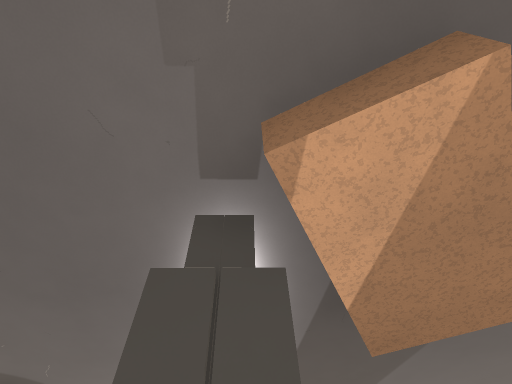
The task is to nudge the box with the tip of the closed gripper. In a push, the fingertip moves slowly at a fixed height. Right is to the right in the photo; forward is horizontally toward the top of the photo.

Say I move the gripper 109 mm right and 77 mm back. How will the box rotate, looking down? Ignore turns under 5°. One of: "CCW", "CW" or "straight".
CCW
